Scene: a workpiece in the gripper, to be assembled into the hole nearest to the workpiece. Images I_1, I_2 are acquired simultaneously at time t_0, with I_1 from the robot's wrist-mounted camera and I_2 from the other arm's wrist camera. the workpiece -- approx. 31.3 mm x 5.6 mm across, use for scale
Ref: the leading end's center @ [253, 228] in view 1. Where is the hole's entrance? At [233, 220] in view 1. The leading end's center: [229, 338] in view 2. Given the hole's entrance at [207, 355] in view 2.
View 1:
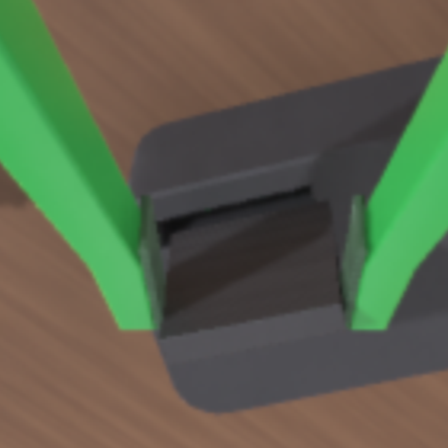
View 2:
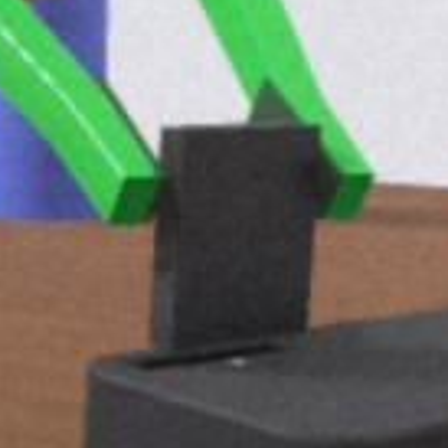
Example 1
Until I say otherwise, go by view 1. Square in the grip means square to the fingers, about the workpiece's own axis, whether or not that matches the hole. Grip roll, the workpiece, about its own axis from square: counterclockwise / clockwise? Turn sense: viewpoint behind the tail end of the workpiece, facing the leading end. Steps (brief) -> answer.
Across its leading end, its midline runs from [176, 245] to [331, 211]
Square in the fingers, that would run from [172, 228] to [333, 228]
So it's rolled about 14° counterclockwise
Final answer: counterclockwise
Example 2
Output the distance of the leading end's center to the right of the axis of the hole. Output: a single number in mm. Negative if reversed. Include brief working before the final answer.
Leading end at [253, 228], hole at [233, 220]
Gap along the axis ≈ 2.7 mm
Pushed straight in, it lands at [253, 221]
Its miss has a component of 19.0 px right
Scale that way ≈ 5.07 px/mm
Offset = 19.0 / 5.07 = 3.7 mm
Final answer: +3.7
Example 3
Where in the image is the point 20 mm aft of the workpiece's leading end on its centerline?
[252, 284]
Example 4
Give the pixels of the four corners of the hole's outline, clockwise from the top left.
[151, 224], [309, 187], [316, 215], [161, 250]
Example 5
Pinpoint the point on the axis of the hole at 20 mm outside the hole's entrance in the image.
[232, 273]
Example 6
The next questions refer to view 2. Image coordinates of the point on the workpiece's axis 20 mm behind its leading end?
[237, 219]
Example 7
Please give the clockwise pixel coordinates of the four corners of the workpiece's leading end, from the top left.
[147, 345], [283, 325], [307, 332], [171, 352]
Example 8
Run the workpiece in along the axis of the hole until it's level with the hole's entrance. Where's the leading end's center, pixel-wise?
[228, 354]
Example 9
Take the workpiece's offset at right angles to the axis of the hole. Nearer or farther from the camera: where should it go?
nearer
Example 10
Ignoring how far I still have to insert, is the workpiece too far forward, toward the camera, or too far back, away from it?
It's too far back.
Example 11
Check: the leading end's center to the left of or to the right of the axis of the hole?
right
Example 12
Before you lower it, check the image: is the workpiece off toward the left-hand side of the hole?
No
